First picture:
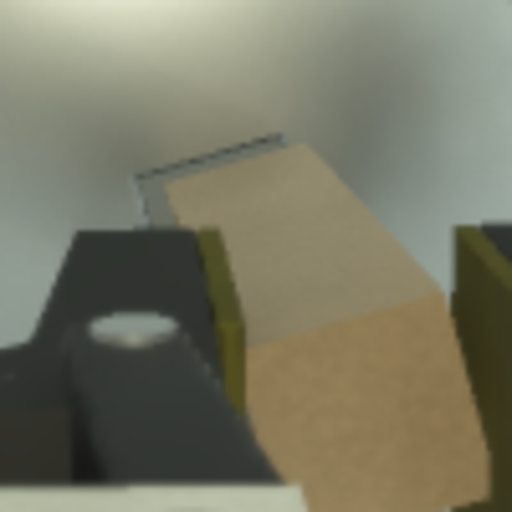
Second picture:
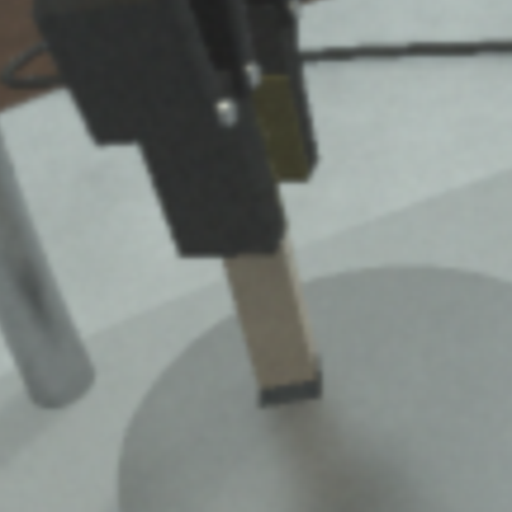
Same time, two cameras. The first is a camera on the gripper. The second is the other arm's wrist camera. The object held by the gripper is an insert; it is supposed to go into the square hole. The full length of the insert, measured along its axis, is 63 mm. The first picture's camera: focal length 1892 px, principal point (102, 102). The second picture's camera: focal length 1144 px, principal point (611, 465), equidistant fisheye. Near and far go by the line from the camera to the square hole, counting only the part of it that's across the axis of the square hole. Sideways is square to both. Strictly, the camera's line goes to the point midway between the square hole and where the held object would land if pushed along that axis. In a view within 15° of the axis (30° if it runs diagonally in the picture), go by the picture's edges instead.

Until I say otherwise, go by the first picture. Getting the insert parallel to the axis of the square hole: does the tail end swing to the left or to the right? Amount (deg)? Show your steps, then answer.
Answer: Tip at (254, 232)
50 mm back along its center line: (334, 369)
If it were straight, that would be at (300, 380)
The difference has a component of 33.8 px to the right
At about 13.47 px/mm, that's 33.8 / 13.47 = 2.5 mm
Its tail end leans asin(2.5 / 50) = 3° that way, so its tip points to the left
Answer: 3° left

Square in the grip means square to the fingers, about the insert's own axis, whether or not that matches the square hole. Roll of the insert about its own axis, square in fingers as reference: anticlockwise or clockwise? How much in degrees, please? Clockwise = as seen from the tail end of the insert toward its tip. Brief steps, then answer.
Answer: Across its tip, its midline runs from (183, 253) to (324, 211)
Square in the fingers, that would run from (181, 234) to (327, 230)
So it's rolled about 15° anticlockwise
Answer: 15° anticlockwise
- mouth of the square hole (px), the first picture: (229, 230)
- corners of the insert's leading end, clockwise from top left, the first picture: (163, 183), (305, 141), (344, 280), (203, 321)
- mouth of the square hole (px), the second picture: (290, 381)
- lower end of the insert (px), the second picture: (287, 366)
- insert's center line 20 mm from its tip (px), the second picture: (271, 303)
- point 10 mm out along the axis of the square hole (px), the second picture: (281, 352)
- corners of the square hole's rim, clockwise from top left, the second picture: (261, 366), (318, 356), (320, 396), (261, 406)
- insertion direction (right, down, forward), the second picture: [0.01, 0.67, 0.74]
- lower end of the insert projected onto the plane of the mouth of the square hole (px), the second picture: (290, 374)
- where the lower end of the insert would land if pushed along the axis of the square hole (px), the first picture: (252, 225)

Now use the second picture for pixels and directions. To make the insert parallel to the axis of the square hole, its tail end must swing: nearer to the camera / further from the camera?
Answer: nearer

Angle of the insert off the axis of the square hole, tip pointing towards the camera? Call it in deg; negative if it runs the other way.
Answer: 3
